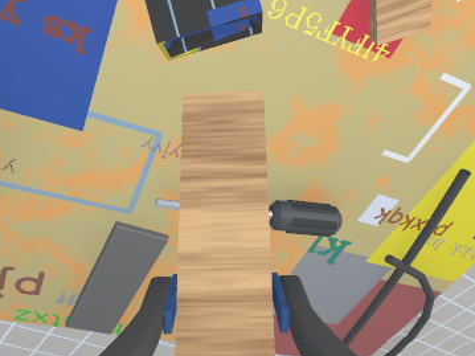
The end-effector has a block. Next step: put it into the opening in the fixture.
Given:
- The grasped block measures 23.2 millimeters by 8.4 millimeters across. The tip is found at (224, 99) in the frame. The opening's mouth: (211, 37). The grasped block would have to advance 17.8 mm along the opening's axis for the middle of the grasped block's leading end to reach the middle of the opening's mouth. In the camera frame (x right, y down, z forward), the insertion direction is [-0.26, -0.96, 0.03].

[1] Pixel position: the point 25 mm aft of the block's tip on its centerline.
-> (224, 177)
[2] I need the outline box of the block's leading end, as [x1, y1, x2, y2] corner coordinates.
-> [182, 89, 263, 108]
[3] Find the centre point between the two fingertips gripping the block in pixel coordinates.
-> (225, 282)
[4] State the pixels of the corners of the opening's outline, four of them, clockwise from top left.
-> (169, 44), (252, 19), (252, 31), (175, 55)
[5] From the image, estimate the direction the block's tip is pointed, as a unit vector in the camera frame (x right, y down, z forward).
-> [0.00, -0.94, 0.34]
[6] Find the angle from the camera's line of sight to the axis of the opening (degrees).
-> 69.3 degrees
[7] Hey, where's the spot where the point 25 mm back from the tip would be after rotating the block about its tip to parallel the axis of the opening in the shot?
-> (246, 181)
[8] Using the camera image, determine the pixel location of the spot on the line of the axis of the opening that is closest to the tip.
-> (227, 96)
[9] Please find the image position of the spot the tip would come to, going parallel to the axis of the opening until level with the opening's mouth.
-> (208, 42)
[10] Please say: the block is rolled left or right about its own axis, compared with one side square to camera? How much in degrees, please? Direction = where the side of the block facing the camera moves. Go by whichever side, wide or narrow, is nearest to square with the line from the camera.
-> Left, 4.6 degrees
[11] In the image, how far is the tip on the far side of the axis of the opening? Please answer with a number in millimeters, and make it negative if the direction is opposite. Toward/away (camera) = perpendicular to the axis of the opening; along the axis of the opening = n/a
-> +2.3
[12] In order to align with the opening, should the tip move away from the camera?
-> No
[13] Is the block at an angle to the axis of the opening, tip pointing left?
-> No
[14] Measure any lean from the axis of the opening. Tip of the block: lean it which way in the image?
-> Left
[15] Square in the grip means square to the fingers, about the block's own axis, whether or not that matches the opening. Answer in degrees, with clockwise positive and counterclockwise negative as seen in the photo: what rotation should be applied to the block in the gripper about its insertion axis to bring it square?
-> +4.5°
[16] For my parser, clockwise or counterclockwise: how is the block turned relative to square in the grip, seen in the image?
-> counterclockwise
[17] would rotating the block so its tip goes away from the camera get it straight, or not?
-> no
